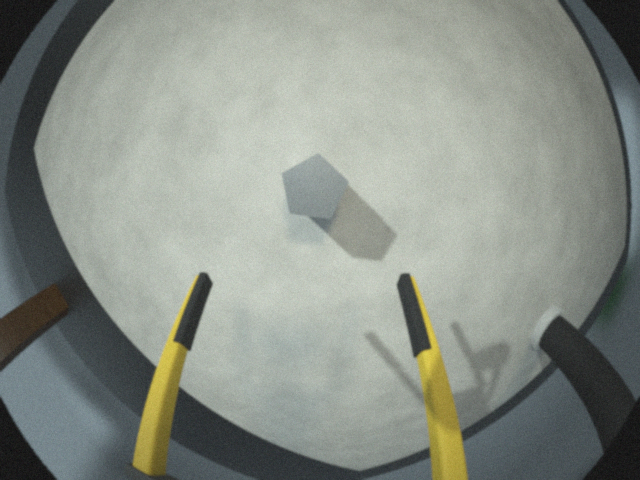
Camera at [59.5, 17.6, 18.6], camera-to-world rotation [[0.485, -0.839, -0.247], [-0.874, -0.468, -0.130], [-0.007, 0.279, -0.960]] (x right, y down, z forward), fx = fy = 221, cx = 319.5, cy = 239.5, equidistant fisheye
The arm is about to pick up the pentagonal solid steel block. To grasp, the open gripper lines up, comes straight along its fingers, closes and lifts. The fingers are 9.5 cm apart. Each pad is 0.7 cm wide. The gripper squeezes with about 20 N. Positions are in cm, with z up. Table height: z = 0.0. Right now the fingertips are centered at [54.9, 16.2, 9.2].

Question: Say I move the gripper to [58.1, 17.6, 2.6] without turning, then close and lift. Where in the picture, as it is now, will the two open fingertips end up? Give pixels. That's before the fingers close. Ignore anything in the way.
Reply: [248, 197] and [376, 195]

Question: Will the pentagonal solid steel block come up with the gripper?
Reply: Yes.

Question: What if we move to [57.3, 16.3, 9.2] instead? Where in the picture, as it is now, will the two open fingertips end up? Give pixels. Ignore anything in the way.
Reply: [222, 237] and [423, 236]

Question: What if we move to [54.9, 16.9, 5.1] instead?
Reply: [228, 246] and [369, 246]

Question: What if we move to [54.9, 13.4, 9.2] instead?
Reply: [257, 303] and [435, 299]

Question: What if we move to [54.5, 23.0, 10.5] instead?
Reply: [109, 230] and [259, 225]
